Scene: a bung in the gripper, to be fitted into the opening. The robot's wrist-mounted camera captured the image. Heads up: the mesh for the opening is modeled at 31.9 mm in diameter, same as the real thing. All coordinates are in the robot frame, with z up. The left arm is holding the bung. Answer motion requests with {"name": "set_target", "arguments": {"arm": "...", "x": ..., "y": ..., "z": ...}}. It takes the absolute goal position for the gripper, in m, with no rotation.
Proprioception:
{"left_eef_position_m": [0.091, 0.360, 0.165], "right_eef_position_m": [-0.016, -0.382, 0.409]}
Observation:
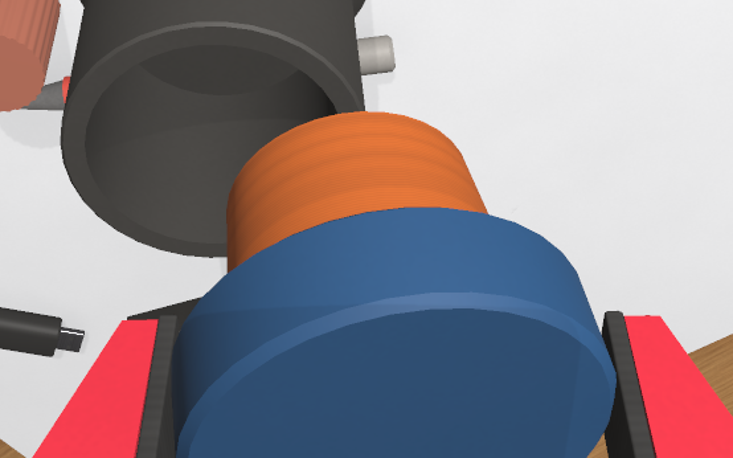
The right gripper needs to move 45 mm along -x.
{"name": "set_target", "arguments": {"arm": "right", "x": -0.061, "y": -0.382, "z": 0.409}}
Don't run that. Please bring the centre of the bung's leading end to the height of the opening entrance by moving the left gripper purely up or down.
{"name": "set_target", "arguments": {"arm": "left", "x": 0.091, "y": 0.360, "z": 0.155}}
